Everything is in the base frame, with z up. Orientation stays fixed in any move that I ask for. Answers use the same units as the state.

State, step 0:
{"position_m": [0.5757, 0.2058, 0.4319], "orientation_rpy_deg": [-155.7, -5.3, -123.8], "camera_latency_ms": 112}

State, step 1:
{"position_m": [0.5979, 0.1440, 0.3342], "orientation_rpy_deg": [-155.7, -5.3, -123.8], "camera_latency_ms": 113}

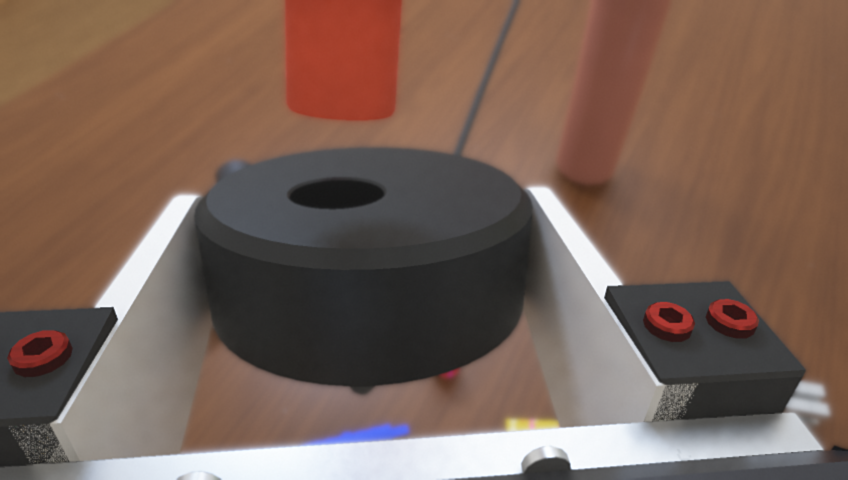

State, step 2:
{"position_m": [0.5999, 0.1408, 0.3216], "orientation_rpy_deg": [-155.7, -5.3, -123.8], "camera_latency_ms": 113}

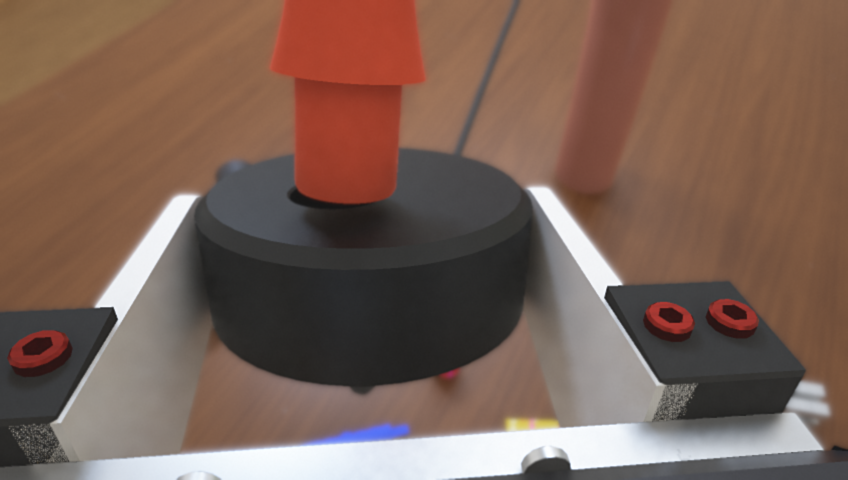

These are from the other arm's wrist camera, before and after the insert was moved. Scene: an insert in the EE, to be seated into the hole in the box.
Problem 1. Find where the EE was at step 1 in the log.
[0.5979, 0.1440, 0.3342]

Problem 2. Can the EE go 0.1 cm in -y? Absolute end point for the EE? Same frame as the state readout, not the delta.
[0.5999, 0.1398, 0.3216]
